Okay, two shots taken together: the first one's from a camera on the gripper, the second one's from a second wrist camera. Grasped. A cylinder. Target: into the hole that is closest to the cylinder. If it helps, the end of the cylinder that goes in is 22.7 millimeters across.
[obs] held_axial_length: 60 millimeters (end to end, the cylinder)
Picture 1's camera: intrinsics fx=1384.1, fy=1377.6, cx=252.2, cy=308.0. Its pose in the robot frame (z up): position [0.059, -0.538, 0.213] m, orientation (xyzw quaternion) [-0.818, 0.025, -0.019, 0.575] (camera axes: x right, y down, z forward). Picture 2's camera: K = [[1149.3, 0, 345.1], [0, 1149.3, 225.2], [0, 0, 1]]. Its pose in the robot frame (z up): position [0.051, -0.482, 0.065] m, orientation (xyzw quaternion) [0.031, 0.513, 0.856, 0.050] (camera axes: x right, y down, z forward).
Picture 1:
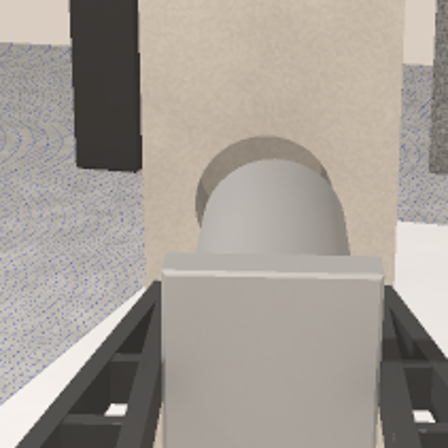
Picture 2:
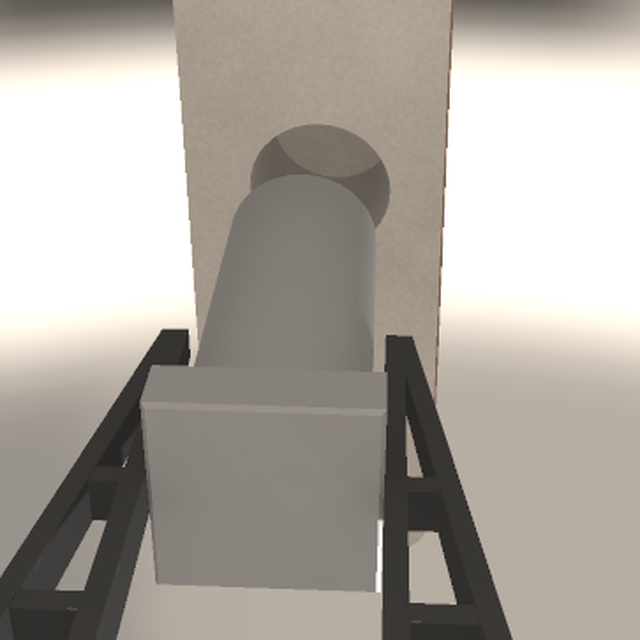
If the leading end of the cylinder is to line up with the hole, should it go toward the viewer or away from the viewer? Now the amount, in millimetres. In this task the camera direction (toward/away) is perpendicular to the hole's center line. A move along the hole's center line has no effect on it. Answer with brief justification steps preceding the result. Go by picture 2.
Picture 2: leading end at x=303, y=240, hole at x=319, y=189
Picture 1: leading end at x=273, y=228, hole at x=264, y=204
Let g be the gap along the axis, d the offset away from picture 2's camera, and s the offset to the right in picture 2
s ≈ -0.8 mm
In picture 2 it looks 8.3 mm out along the axis: 0.45 g + 0.89 d = 8.3
In picture 1 it looks 4.0 mm out along the axis: 0.27 g - 0.91 d - 0.31 s = 4.0
Solving: g = 16.8 mm, d = 0.9 mm
Final answer: Toward, 0.9 mm
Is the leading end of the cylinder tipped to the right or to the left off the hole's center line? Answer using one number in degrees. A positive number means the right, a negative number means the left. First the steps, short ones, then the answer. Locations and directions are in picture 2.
Leading end at x=303, y=240
50 mm back along its center line: x=273, y=445
If it were straight, that would be at x=255, y=446
The difference has a component of 17.2 px to the right
At about 8.57 px/mm, that's 17.2 / 8.57 = 2.0 mm
Its tail end leans asin(2.0 / 50) = 2° that way, so its leading end points to the left
Final answer: -2
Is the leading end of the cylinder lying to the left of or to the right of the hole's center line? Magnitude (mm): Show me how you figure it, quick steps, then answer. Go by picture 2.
Leading end at x=303, y=240, hole at x=319, y=189
Gap along the axis ≈ 16.8 mm
Pushed straight in, it lands at x=314, y=192
Its miss has a component of 4.6 px to the left
Scale that way ≈ 5.96 px/mm
Offset = 4.6 / 5.96 = 0.8 mm
Final answer: Left, 0.8 mm
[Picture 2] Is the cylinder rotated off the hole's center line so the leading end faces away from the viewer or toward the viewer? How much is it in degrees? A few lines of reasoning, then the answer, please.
If it were straight, the cylinder would be seen about 30° from end-on
It's seen about 29° from end-on
Its tail end leans 30 - 29 = 1° toward the viewer, so its leading end points away from the viewer
Final answer: Away, 1°
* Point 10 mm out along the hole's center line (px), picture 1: x=266, y=220
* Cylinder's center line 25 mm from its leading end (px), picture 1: x=272, y=279
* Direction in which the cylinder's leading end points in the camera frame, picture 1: [0.02, -0.35, 0.94]
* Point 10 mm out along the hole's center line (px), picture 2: x=313, y=217
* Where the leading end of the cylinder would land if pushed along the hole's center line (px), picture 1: x=270, y=200
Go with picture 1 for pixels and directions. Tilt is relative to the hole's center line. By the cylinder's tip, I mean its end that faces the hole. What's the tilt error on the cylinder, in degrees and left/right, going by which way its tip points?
2° right
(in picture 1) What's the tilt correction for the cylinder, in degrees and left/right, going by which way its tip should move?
2° left
